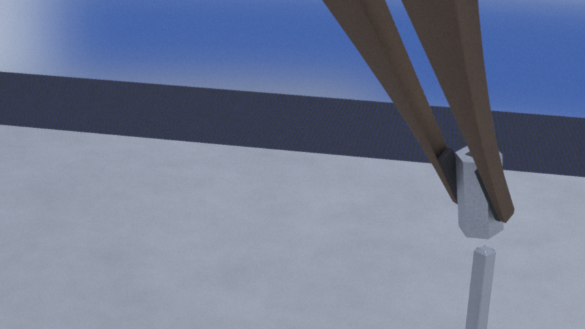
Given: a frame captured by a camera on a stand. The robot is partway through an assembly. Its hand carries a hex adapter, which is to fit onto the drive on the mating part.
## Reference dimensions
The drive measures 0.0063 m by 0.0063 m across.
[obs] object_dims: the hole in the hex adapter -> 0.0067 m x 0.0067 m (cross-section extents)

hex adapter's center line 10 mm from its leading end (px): (480,203)
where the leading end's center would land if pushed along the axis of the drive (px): (474,287)
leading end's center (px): (480,228)
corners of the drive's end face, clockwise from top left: (475,247), (484,244), (494,248), (486,251)
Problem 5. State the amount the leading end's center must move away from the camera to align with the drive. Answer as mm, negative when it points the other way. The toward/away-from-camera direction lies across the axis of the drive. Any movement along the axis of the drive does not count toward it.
37.6
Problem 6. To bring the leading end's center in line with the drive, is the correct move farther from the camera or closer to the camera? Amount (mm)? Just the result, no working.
37.6 mm farther
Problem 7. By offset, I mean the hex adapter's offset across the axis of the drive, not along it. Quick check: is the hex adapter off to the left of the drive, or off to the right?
It's off to the left.
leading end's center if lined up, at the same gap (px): (491,194)
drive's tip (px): (485,248)
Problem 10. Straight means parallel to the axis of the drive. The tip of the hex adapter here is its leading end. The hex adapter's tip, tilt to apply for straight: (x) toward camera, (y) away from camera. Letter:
x
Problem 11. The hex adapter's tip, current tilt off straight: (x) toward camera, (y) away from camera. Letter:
y
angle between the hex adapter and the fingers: 23 degrees
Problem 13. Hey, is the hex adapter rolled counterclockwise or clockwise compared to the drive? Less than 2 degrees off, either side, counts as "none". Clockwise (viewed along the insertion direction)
none
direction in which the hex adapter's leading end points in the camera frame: [0.12, 0.89, 0.44]
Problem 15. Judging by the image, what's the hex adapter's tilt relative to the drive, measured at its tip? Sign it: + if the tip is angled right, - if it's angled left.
7°
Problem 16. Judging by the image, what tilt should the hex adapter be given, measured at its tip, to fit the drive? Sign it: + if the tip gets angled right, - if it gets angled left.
-7°
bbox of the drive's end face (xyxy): [475, 244, 494, 251]
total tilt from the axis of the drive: 12 degrees
